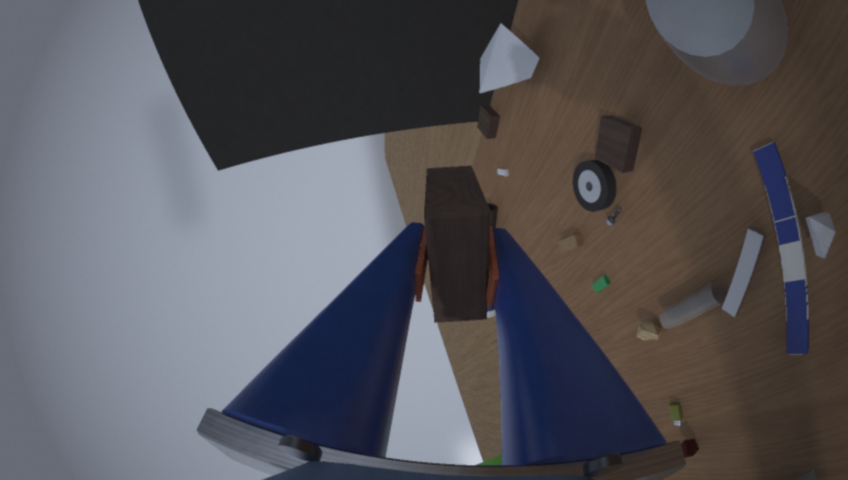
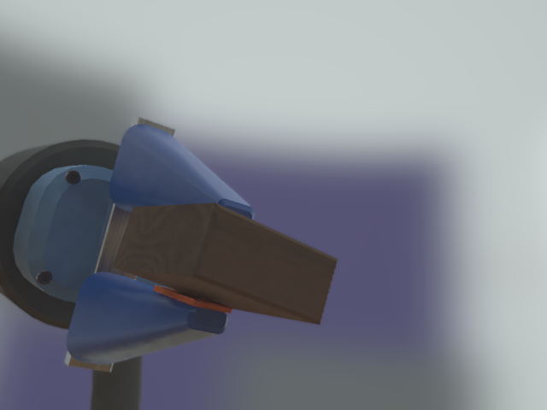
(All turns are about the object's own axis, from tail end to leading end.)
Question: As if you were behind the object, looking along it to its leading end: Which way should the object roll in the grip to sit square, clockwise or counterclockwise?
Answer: Clockwise
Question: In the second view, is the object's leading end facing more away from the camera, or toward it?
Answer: Toward
